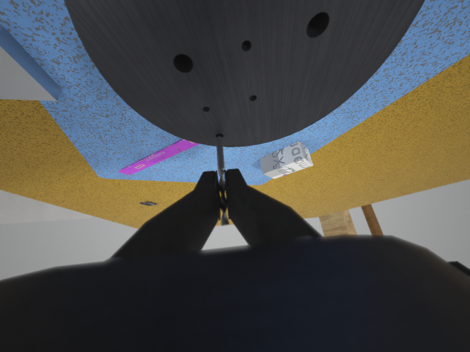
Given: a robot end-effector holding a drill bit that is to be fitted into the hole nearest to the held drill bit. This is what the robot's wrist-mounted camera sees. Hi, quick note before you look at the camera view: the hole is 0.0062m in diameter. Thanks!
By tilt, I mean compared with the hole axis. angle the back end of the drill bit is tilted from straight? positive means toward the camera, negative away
+10°

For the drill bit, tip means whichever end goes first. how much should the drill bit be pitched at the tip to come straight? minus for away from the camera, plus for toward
+10°

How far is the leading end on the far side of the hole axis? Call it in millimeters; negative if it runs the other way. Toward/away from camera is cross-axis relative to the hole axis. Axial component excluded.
0

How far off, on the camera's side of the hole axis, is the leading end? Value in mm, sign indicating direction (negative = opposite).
0
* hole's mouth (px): (219, 135)
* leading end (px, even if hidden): (219, 138)
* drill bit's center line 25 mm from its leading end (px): (220, 164)
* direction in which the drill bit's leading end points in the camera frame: [-0.10, -0.85, 0.52]
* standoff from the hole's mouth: 2 mm
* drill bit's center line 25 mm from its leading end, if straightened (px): (221, 167)
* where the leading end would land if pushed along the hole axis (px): (218, 136)
